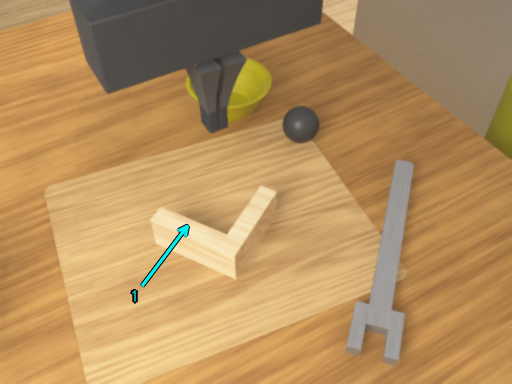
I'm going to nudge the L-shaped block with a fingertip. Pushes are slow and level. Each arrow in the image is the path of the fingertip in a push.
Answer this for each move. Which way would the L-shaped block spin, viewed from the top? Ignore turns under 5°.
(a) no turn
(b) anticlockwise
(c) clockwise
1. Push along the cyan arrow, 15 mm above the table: c
